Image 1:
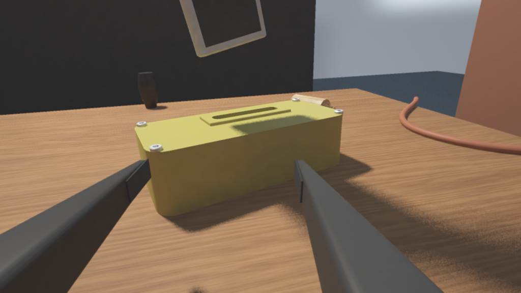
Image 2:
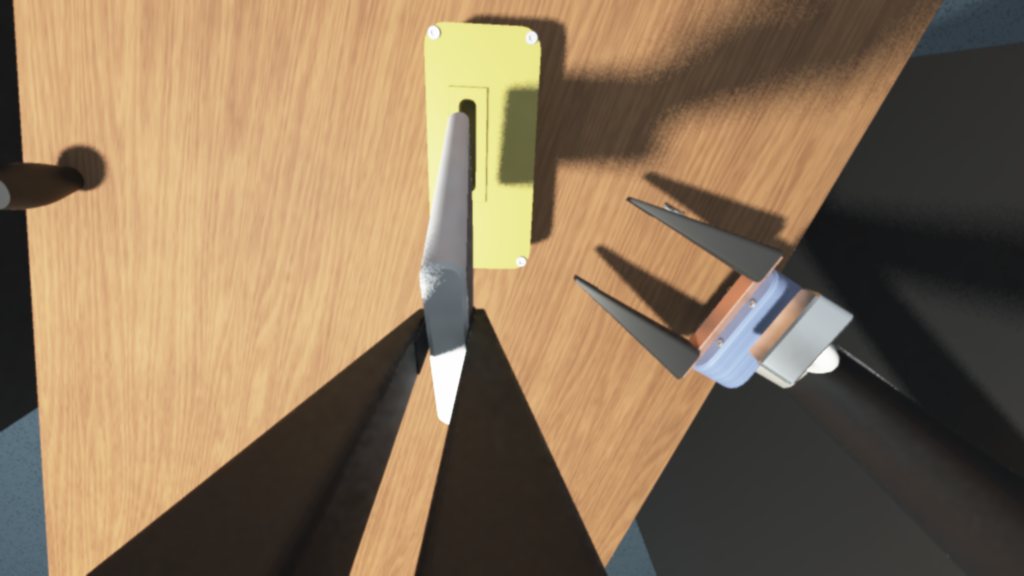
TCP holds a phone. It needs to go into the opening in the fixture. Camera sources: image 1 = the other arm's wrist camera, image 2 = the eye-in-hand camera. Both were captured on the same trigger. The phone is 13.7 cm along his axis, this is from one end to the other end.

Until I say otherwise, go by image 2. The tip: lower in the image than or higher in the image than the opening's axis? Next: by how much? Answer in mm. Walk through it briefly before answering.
Tip at [461, 167], opening at [467, 147]
Gap along the axis ≈ 47.3 mm
Pushed straight in, it lands at [465, 158]
Its miss has a component of 10.9 px toward the bottom of the picture
Scale that way ≈ 1.73 px/mm
Offset = 10.9 / 1.73 = 6.3 mm
So: lower, 6.3 mm

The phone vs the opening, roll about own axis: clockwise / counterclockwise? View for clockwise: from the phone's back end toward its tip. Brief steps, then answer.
Across its tip, its midline runs from [453, 167] to [468, 166]
Matched to the opening, that would run from [453, 166] to [468, 167]
So it's rolled about 2° counterclockwise
So: counterclockwise

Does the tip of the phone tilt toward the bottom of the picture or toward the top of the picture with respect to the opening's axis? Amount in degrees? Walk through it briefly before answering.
Tip at [461, 167]
50 mm back along its center line: [459, 208]
If it were straight, that would be at [455, 181]
The difference has a component of 27.6 px toward the bottom of the picture
At about 2.51 px/mm, that's 27.6 / 2.51 = 11.0 mm
Its back end leans asin(11.0 / 50) = 13° that way, so its tip points toward the top of the picture
So: up, 13 degrees

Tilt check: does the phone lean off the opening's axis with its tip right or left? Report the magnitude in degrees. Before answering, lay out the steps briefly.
Tip at [461, 167]
50 mm back along its center line: [459, 208]
If it were straight, that would be at [455, 181]
The difference has a component of 2.0 px right
At about 2.5 px/mm, that's 2.0 / 2.5 = 0.8 mm
Its back end leans asin(0.8 / 50) = 1° that way, so its tip points left
So: left, 1 degree
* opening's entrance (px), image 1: [246, 112]
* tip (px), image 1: [233, 46]
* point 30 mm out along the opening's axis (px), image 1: [244, 71]
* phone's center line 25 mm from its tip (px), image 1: [223, 6]
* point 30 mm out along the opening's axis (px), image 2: [465, 151]
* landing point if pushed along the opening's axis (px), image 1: [237, 113]

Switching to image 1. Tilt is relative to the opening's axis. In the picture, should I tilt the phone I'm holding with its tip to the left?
Yes

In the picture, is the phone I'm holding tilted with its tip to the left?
No
